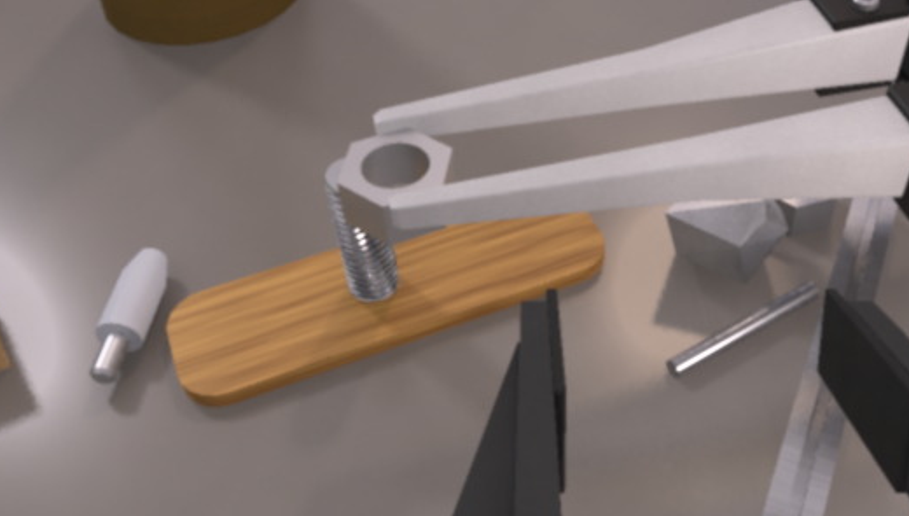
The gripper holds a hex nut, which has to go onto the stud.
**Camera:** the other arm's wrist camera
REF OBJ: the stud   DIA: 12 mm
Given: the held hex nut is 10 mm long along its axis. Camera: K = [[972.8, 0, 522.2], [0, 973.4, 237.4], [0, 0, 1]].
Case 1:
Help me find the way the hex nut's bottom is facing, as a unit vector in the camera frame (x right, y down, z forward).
[0.03, 0.70, 0.71]
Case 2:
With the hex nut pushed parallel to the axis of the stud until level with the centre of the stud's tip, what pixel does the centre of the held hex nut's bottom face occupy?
(404, 224)
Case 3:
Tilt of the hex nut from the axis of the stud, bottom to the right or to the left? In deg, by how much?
0°
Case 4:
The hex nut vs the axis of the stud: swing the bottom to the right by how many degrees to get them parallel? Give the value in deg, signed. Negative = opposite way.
0
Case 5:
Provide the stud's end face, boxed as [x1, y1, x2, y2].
[324, 155, 379, 192]
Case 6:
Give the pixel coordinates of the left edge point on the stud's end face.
(323, 178)
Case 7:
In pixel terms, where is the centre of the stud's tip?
(351, 173)
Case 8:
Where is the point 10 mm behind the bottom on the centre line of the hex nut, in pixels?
(395, 166)
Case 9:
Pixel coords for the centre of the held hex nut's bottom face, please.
(401, 205)
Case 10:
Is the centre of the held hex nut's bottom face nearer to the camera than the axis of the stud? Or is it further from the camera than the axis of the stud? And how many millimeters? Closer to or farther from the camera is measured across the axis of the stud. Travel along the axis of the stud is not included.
nearer, 18 mm
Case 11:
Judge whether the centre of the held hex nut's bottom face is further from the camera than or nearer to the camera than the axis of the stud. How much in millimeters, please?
nearer, 18 mm
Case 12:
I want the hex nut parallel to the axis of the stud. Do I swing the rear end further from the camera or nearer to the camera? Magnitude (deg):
0°
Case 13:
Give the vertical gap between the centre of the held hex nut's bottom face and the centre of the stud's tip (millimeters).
5 mm
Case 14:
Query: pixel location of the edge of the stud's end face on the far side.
(349, 155)
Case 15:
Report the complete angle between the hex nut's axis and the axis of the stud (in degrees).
0°
